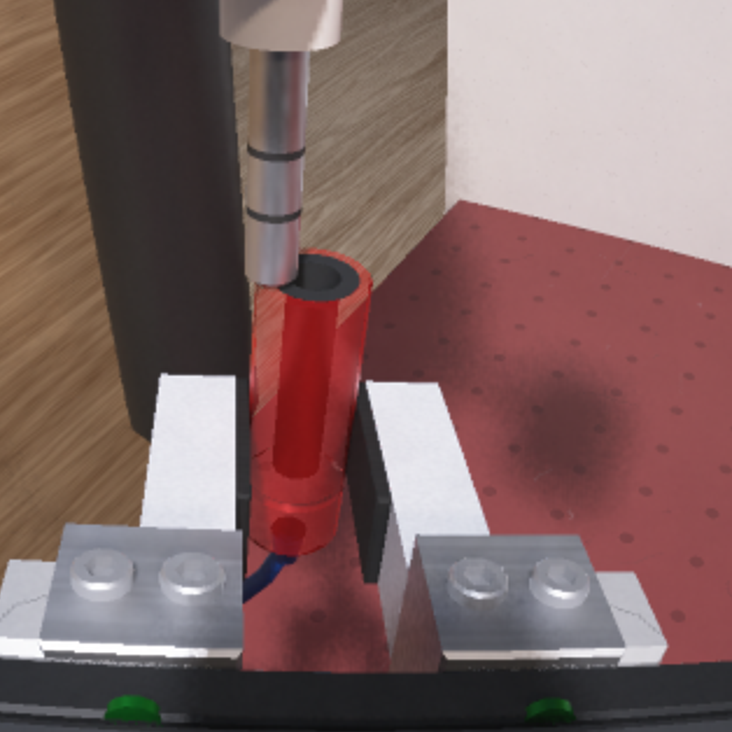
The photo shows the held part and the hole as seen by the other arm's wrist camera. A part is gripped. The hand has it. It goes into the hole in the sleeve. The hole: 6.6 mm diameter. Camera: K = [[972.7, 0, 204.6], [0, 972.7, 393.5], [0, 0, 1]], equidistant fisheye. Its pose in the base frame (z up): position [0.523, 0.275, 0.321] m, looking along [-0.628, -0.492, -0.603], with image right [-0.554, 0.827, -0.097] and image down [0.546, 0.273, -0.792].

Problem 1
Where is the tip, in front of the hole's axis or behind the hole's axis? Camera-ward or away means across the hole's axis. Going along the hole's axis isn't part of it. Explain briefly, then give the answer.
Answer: Tip at (270, 278), hole at (314, 276)
Gap along the axis ≈ 0.2 mm
Pushed straight in, it lands at (270, 279)
Its miss has a component of 6.6 px toward the viewer
Scale that way ≈ 4.26 px/mm
Offset = 6.6 / 4.26 = 1.5 mm
So: in front
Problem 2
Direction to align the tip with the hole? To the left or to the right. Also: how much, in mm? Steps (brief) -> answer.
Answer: Tip at (270, 278), hole at (314, 276)
Gap along the axis ≈ 0.2 mm
Pushed straight in, it lands at (270, 279)
Its miss has a component of 43.4 px to the left
Scale that way ≈ 8.34 px/mm
Offset = 43.4 / 8.34 = 5.2 mm
So: 5.2 mm right
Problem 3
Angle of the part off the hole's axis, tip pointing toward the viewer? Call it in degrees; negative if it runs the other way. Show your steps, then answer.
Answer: If it were straight, the part would be seen about 59° from end-on
It's seen about 60° from end-on
Its rear end leans 60 - 59 = 1° away from the viewer, so its tip points toward the viewer
So: 1
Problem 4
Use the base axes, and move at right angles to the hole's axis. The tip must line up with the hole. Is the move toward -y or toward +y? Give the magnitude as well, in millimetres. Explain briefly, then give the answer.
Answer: Move to the right ≈ 5.2 mm, along [-0.45, 0.88, -0.12]
Move away from the viewer ≈ 1.6 mm, along [-0.89, -0.46, 0.00]
y: 5.2 × 0.88 + 1.6 × -0.46 = 3.8 mm
So: 3.8 mm +y
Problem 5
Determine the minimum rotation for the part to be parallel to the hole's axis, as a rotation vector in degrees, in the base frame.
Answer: [-1, 0, 0]
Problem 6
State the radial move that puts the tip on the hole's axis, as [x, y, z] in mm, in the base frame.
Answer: [-3.7, 3.9, -0.6]
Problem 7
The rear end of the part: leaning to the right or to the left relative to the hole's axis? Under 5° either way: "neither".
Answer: neither
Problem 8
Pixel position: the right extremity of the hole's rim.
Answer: (341, 279)
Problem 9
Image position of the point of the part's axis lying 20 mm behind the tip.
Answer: (277, 121)
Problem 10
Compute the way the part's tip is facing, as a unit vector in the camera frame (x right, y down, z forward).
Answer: [0.00, 0.80, 0.60]
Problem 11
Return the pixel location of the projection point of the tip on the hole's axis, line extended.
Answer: (314, 275)
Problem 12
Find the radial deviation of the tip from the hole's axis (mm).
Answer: 5.4
